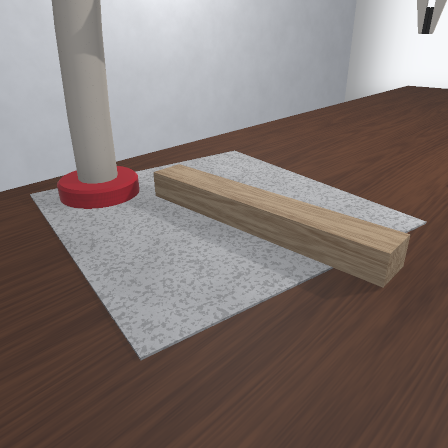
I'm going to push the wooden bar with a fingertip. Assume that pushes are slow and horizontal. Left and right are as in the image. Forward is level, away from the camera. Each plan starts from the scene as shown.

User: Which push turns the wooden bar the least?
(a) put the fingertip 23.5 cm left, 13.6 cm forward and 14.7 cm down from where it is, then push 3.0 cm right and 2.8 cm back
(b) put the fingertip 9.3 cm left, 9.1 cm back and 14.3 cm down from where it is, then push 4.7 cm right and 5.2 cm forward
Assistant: (a)

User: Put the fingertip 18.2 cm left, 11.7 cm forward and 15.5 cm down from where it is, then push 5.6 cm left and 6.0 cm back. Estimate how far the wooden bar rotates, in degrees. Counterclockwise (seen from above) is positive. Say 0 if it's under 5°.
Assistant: 22
